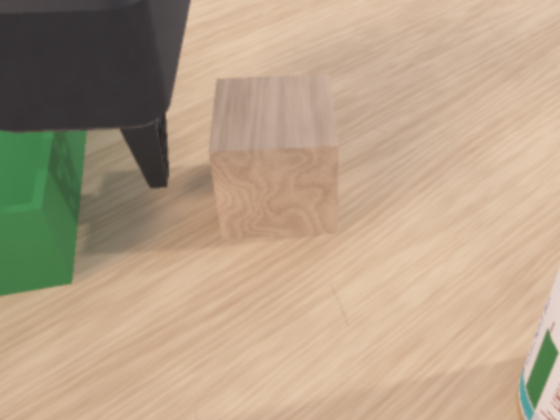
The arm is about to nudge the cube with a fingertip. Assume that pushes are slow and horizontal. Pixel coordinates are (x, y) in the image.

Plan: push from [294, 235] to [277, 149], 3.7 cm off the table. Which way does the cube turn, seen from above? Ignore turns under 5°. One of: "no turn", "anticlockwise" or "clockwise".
no turn
